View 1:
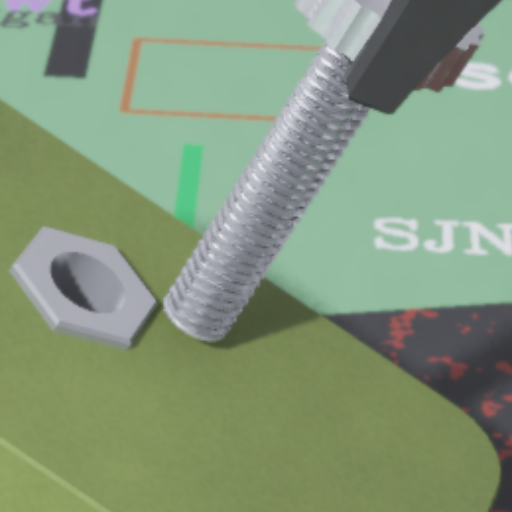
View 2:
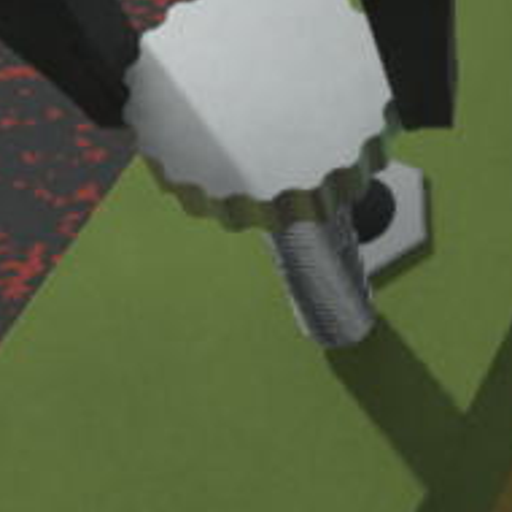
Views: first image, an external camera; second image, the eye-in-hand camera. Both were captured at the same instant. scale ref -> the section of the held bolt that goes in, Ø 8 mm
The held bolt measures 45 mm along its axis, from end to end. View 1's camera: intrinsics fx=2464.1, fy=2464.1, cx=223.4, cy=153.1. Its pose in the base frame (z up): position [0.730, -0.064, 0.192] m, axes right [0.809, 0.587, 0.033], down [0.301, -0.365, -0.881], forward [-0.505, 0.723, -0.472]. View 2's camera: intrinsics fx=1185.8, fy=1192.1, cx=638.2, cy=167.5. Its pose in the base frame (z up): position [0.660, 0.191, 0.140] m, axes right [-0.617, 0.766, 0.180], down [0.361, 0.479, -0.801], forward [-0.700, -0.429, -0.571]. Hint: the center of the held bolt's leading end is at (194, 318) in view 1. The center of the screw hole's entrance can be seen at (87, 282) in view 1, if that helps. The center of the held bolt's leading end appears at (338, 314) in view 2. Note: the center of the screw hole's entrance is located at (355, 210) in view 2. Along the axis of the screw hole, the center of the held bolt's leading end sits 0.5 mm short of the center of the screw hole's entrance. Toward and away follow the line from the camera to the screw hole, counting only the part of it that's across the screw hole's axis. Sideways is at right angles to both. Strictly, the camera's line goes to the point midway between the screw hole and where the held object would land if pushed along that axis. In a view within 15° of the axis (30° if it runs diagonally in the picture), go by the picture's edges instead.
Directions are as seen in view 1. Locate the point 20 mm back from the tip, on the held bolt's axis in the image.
(282, 179)
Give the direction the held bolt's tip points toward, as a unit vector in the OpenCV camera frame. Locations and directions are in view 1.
[-0.47, 0.76, 0.46]
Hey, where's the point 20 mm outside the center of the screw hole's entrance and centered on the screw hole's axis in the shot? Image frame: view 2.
(312, 115)
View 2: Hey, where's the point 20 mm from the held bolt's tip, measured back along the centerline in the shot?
(311, 232)
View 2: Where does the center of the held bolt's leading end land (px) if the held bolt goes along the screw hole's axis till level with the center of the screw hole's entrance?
(339, 316)
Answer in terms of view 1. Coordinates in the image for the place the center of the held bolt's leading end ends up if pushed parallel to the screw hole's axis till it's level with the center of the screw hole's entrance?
(191, 321)
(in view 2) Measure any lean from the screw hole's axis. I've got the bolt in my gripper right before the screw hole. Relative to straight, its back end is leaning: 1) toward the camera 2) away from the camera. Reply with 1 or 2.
1
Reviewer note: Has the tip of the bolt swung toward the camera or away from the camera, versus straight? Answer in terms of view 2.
The tip has swung 3° away from the camera.
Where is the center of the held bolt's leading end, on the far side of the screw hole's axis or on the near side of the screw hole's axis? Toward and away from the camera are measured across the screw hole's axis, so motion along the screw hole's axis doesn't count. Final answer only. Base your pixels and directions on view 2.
near side
